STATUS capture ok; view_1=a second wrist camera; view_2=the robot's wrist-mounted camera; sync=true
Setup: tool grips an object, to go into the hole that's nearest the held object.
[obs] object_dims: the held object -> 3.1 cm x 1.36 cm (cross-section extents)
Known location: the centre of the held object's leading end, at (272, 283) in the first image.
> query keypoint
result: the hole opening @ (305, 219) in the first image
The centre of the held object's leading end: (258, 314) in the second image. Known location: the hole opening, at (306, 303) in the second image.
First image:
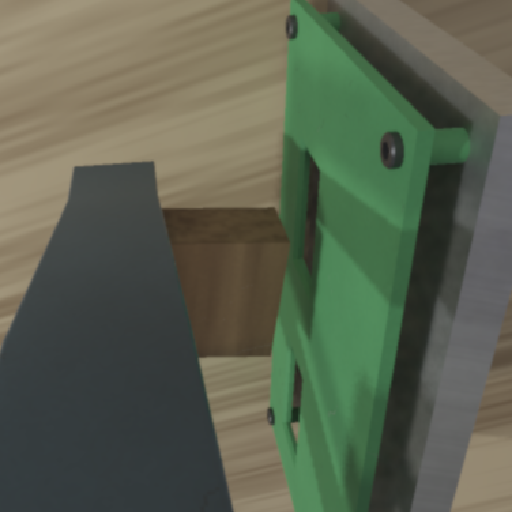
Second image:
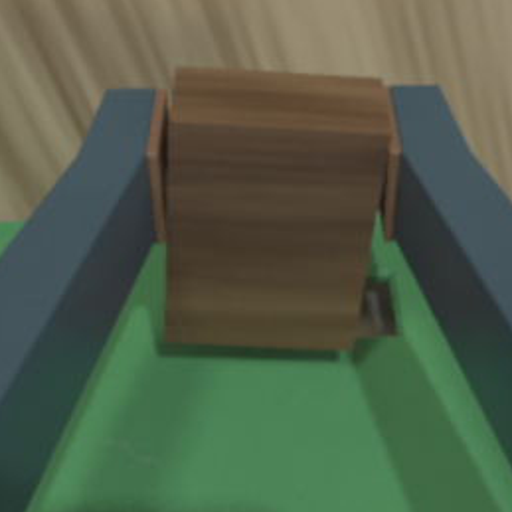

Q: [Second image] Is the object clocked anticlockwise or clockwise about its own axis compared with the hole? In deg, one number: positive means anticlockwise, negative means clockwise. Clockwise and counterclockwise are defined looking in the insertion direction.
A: -1

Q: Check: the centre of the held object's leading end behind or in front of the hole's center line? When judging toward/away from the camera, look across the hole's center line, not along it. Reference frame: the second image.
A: In front

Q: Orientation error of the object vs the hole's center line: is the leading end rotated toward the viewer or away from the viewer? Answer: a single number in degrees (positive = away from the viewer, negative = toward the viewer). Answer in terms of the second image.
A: 1

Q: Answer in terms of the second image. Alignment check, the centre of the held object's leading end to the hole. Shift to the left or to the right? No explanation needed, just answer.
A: Right

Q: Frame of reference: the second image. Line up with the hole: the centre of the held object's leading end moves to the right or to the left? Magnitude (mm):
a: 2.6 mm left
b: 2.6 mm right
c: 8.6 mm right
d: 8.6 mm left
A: c

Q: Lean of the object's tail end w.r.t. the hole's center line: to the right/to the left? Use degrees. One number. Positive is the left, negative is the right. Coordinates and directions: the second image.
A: -5

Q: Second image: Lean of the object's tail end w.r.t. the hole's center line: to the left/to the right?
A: Right
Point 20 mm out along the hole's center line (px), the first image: (217, 226)
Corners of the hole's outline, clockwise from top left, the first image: (301, 142), (318, 172), (308, 295), (293, 258)
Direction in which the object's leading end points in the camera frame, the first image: [1.00, -0.01, 0.03]
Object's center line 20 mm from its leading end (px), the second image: (267, 228)
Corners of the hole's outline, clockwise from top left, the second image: (220, 276), (388, 272), (398, 332), (219, 336)
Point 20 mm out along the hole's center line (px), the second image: (307, 222)
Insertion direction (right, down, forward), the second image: [0.02, 0.84, 0.54]
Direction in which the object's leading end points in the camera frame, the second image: [-0.07, 0.83, 0.56]
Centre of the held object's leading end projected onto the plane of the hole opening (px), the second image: (259, 351)
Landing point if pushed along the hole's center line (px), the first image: (314, 280)
